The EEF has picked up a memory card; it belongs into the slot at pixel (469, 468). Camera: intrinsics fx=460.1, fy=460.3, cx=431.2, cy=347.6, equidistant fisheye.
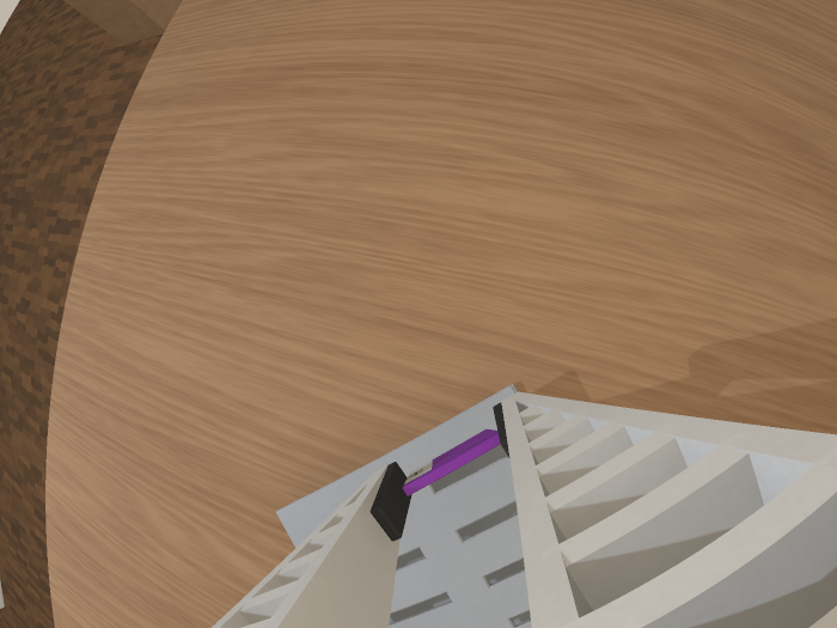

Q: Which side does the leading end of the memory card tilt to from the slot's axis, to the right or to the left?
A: left
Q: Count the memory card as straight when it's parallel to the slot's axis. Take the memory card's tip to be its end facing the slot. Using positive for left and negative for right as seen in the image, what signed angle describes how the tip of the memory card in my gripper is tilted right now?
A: 11.5°
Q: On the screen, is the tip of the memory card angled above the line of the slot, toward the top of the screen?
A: No
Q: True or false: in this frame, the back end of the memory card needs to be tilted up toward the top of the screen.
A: False
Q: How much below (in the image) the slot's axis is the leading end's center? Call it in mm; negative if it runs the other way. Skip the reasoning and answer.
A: -6
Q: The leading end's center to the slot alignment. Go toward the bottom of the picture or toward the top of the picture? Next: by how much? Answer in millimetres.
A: 6 mm down
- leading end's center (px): x=450, y=453
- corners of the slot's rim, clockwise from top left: x=428, y=482, x=504, y=442, x=510, y=453, x=435, y=493
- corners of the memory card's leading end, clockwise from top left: x=410, y=471, x=486, y=428, x=489, y=435, x=414, y=478
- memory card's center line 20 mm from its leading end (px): x=453, y=459
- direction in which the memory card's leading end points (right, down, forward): [0.01, 0.16, 0.99]
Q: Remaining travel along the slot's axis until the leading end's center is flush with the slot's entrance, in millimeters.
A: Hard to tell from nearly end-on: probably 5 to 20 mm. A look from the side would settle it.
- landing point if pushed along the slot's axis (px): x=455, y=448
